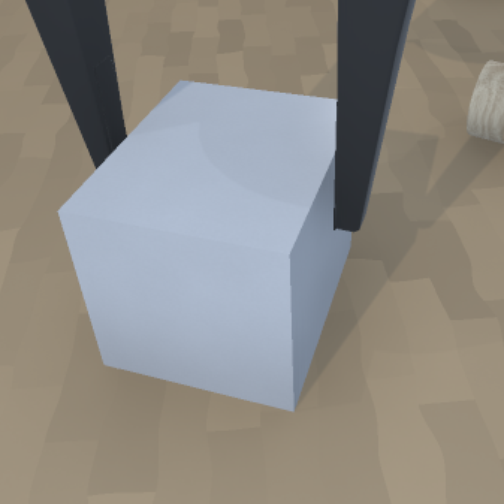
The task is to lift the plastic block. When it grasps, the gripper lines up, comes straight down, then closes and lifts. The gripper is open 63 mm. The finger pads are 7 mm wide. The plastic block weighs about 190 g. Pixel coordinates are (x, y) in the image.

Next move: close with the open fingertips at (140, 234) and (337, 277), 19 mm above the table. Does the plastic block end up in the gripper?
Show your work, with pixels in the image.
Way in: clear.
The fingers overlap it by 37 mm from their tips.
Width at the pads: 56 mm
Once gripped, the pads press on it head-on.
Weight: about 190 g
Center of mass: (232, 231), 1 mm horizontally from the middle of where it's gripped
The pads can hold that.
Answer: Yes
